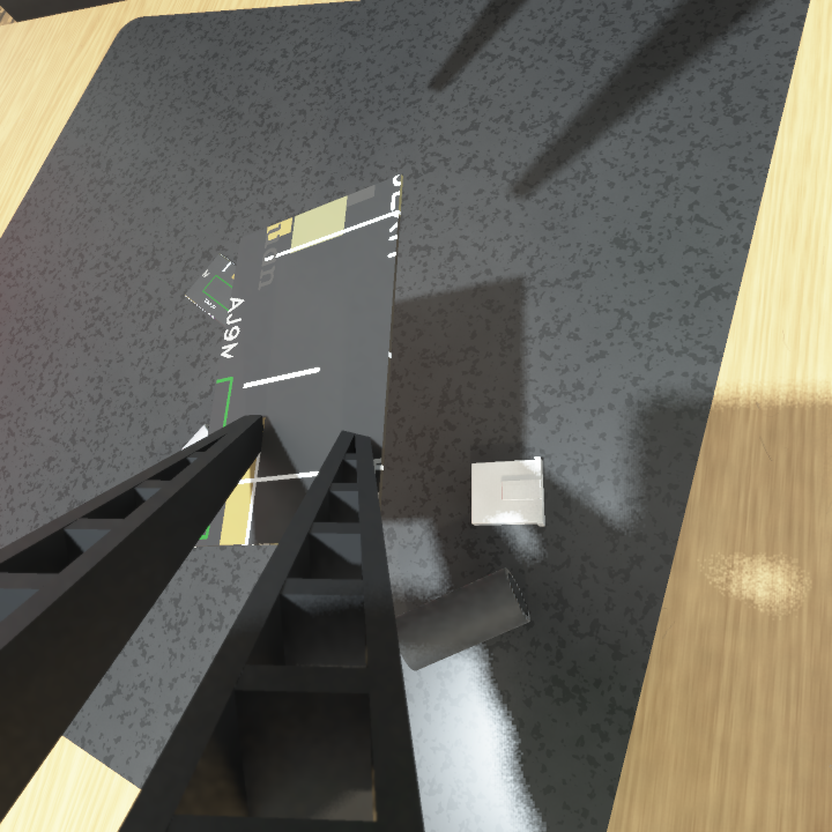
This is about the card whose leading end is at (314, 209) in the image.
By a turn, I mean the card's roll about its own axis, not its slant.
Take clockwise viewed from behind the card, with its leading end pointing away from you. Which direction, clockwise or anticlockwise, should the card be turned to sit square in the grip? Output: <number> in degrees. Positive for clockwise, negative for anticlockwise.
29.7

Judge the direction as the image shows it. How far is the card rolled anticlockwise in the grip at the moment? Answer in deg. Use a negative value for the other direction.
29.7

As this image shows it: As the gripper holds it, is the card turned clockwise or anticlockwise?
anticlockwise

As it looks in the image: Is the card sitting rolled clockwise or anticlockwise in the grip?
anticlockwise

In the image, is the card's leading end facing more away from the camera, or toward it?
away
